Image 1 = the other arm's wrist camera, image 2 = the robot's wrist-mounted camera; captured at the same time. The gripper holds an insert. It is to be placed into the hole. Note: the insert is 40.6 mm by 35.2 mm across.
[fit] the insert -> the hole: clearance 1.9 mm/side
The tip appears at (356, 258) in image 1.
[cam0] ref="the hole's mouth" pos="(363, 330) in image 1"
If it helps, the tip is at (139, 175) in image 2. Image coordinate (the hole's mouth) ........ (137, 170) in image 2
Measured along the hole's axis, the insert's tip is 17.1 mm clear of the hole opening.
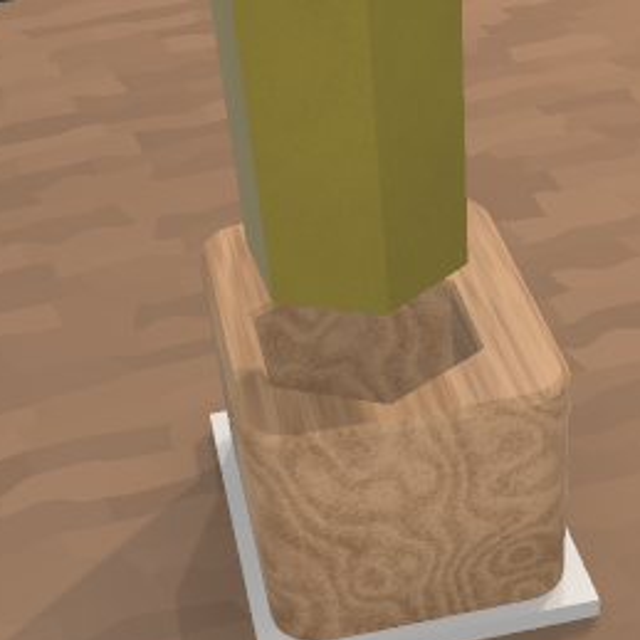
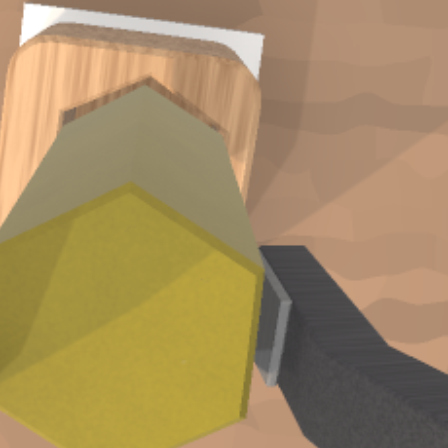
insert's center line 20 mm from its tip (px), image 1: (347, 155)
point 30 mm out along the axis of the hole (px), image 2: (134, 198)
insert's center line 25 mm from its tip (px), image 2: (136, 199)
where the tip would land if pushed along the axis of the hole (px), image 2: (141, 160)
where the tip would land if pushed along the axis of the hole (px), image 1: (364, 338)
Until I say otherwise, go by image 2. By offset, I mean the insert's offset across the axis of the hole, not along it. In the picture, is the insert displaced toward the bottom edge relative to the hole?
No
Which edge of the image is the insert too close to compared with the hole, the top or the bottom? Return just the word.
top
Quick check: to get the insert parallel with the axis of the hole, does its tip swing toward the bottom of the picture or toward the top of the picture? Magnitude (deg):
0°
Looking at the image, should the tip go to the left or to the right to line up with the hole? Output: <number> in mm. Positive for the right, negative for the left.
-1
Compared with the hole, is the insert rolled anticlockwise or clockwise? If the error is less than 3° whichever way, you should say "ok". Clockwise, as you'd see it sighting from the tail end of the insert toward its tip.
anticlockwise
